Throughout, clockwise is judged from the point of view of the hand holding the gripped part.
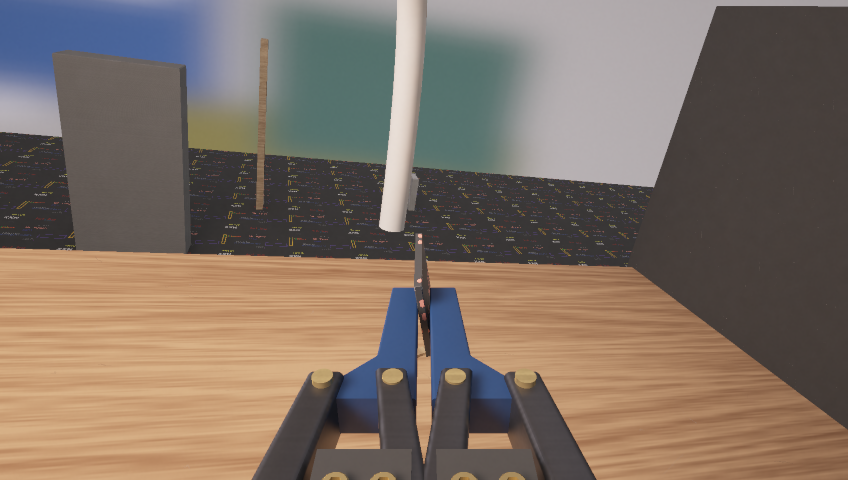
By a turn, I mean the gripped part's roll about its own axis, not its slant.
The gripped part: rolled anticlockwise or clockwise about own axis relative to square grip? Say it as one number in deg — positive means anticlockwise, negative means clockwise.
8

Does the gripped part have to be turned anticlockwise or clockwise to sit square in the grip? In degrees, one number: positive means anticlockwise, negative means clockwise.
-8
